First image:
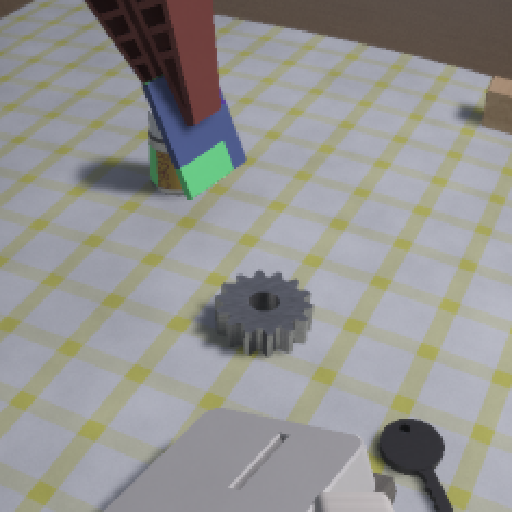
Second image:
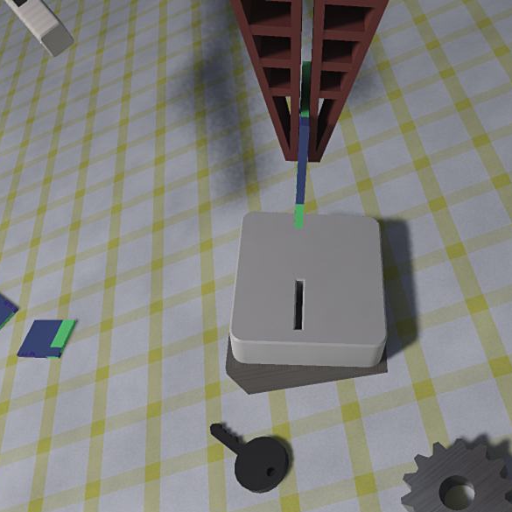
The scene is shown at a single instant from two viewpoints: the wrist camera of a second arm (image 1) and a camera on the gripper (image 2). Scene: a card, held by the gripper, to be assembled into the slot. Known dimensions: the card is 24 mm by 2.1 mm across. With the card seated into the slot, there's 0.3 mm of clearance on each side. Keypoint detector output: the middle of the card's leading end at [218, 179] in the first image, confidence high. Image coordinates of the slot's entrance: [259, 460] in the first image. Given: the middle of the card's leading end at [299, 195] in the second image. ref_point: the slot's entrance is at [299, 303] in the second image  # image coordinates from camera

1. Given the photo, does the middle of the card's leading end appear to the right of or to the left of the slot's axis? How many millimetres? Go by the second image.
Left, 1.2 mm

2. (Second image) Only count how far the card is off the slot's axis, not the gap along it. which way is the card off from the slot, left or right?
left

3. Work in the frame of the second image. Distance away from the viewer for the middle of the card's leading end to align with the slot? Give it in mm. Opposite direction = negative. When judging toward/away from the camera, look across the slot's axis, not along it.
+20.7

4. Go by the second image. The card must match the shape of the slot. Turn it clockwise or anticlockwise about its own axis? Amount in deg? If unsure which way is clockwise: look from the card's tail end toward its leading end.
0 degrees
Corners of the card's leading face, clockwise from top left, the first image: [186, 200], [241, 161], [247, 161], [192, 199]
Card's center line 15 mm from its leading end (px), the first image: [198, 128]
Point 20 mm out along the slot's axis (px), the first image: [239, 407]
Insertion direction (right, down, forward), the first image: [0.33, 0.78, 0.53]
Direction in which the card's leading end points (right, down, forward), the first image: [0.34, 0.79, 0.51]
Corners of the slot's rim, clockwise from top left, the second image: [296, 279], [303, 280], [302, 328], [295, 328]
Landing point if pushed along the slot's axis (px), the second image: [295, 346]
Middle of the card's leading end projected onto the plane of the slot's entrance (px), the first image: [301, 419]
